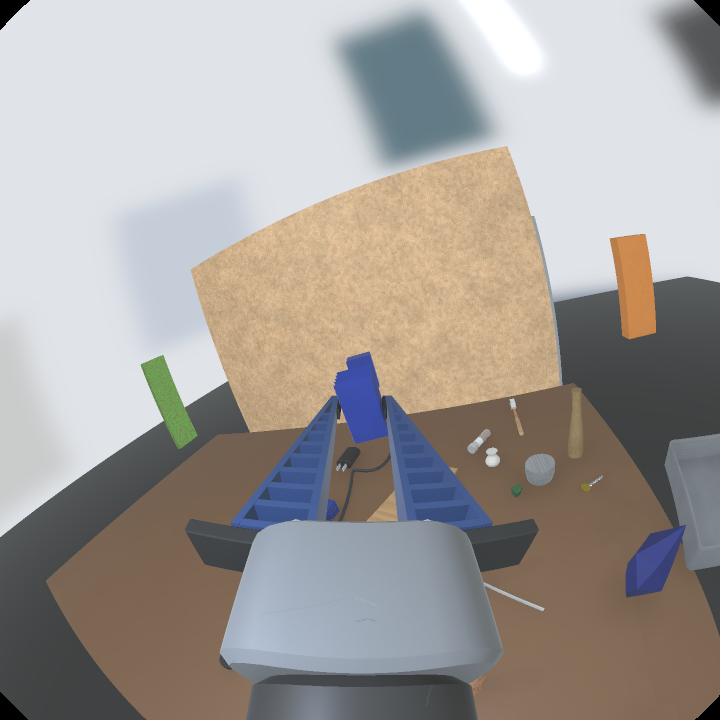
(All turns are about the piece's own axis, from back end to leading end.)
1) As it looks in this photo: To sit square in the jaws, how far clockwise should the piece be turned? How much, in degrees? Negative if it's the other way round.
17

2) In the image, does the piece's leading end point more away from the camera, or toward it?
Away

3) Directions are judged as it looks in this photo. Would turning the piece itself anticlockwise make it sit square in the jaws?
No

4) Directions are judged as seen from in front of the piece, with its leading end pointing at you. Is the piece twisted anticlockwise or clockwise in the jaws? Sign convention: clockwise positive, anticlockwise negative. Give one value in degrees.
17
